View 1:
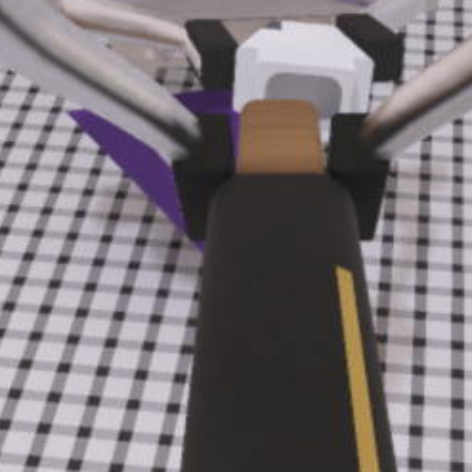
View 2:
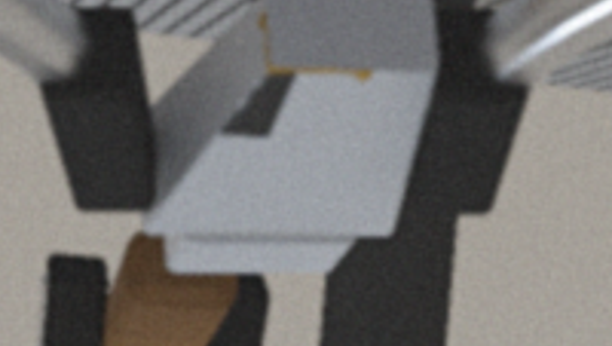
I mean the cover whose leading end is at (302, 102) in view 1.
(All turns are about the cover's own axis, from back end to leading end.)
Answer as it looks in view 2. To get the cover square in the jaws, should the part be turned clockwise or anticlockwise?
clockwise
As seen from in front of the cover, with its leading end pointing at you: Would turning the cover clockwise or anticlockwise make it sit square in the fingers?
anticlockwise
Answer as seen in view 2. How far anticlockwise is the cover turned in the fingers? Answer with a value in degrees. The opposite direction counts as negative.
4
